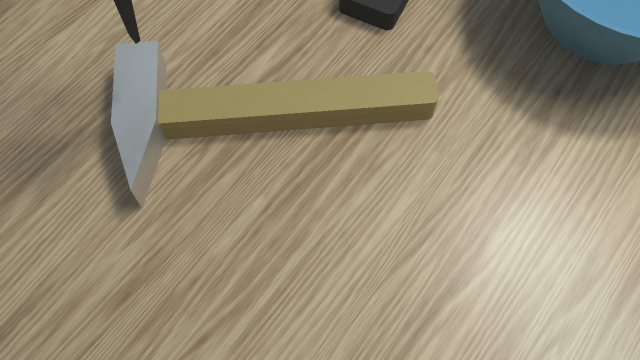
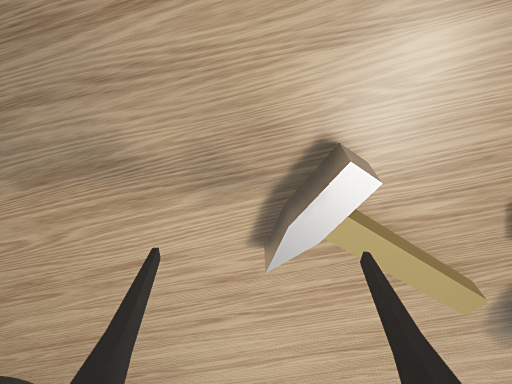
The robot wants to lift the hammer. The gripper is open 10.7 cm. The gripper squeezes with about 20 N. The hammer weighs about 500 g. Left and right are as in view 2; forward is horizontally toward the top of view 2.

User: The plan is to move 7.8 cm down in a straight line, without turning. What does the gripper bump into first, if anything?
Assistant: The hammer
